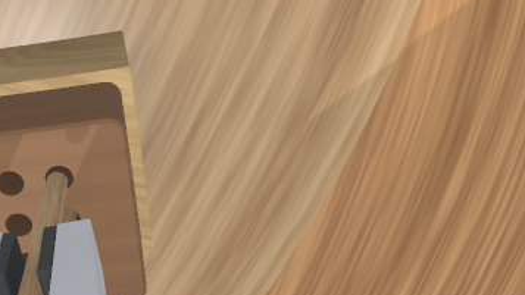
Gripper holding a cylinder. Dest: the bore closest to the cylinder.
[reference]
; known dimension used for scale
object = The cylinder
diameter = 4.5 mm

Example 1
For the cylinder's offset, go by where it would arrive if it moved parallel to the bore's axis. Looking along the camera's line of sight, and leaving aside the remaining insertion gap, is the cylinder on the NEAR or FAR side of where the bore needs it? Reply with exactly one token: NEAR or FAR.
NEAR

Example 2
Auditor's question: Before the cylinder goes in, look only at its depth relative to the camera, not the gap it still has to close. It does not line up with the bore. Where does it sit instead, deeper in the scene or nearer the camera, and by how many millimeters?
Nearer the camera, 2 mm

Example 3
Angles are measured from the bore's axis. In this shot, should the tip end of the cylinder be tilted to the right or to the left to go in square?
It should be tilted to the left.

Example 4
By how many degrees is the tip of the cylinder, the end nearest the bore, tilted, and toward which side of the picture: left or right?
2° to the right
